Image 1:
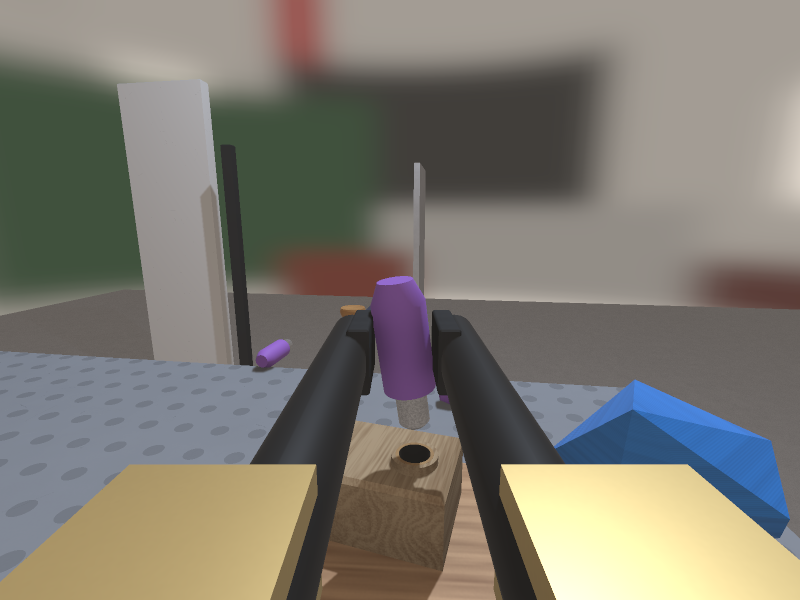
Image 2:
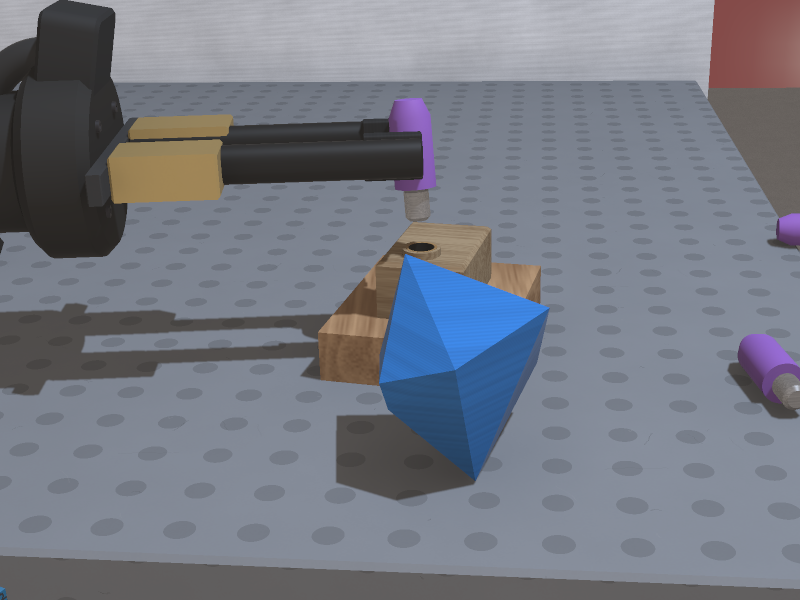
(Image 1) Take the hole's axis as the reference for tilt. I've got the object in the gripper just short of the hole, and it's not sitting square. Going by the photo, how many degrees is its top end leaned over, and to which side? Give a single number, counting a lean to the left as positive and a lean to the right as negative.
8°

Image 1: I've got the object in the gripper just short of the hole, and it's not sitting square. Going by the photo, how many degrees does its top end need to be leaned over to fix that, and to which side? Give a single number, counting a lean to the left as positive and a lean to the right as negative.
-8°

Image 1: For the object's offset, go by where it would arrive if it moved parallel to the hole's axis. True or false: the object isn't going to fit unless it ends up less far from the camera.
False

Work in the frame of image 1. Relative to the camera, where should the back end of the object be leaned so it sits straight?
Away from the camera

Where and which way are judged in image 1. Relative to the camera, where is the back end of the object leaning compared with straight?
Toward the camera
